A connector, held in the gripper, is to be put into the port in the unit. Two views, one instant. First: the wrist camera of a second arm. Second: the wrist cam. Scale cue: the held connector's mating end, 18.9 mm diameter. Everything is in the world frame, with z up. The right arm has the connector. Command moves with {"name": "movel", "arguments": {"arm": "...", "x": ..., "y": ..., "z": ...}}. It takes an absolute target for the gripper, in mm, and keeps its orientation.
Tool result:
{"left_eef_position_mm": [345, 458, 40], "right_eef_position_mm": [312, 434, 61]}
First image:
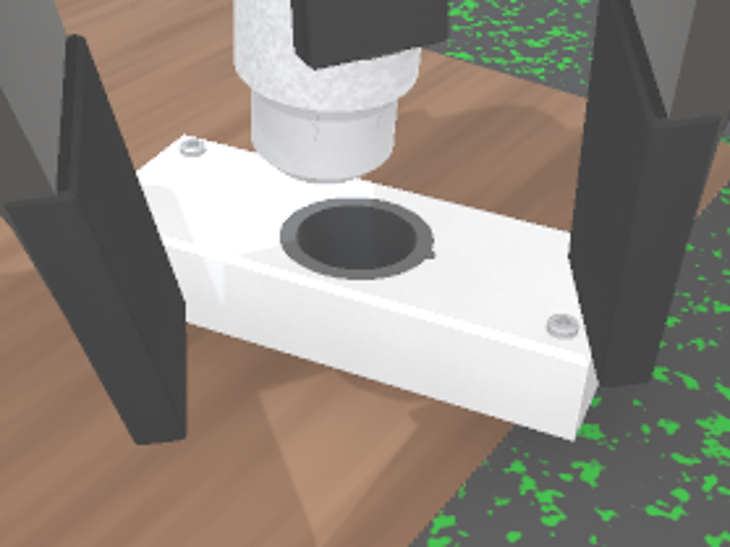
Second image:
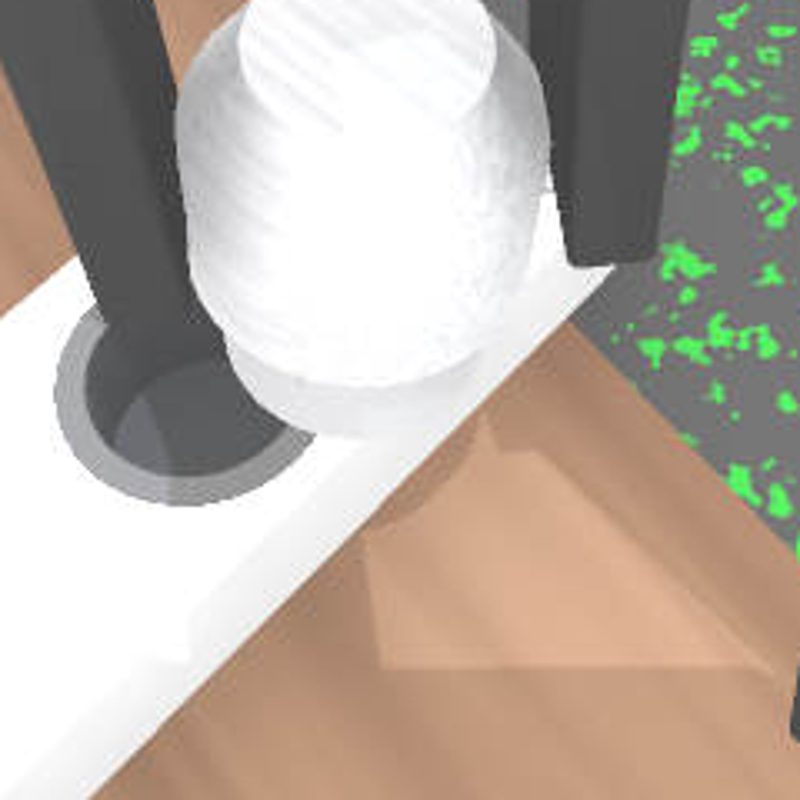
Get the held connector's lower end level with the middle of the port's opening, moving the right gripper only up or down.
{"name": "movel", "arguments": {"arm": "right", "x": 312, "y": 434, "z": 37}}
